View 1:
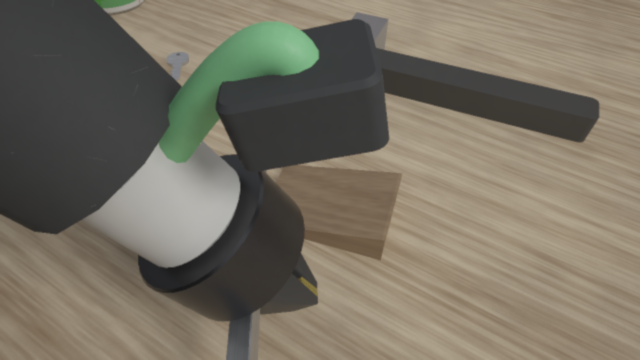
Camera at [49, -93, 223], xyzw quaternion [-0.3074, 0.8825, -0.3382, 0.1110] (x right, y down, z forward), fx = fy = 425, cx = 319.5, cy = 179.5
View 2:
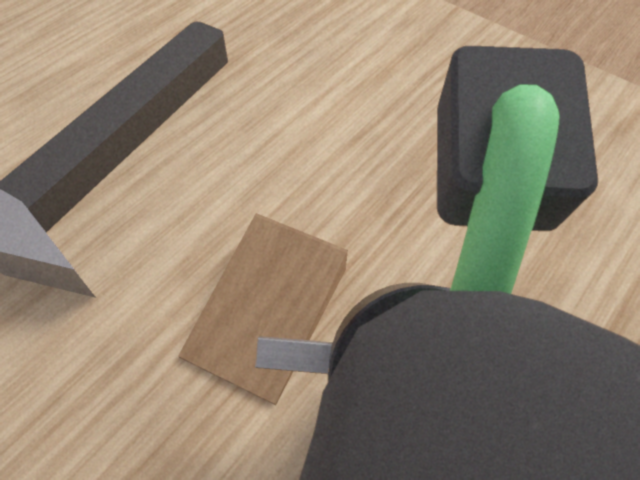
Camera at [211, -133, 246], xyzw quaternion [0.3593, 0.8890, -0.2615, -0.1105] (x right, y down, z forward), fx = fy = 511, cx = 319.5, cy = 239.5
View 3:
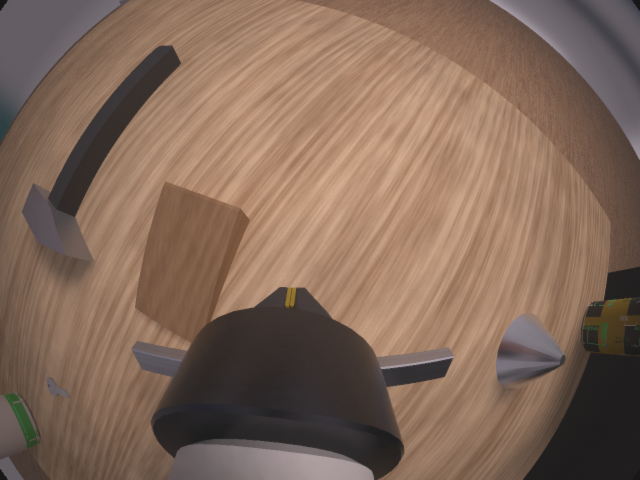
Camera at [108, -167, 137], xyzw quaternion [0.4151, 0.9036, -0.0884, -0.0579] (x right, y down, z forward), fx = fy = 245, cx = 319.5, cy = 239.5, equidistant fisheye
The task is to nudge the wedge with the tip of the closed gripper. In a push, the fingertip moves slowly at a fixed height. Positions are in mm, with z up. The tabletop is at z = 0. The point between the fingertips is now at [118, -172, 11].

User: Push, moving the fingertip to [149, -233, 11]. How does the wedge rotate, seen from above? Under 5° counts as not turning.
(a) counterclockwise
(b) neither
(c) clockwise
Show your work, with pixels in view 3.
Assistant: The push goes from [292, 300] to [179, 264].
In view 3, it goes mostly left.
The center of mass is at [187, 249].
The push's line passes below the center of mass.
Pushing left, below the center of mass, turns it clockwise.
Answer: c
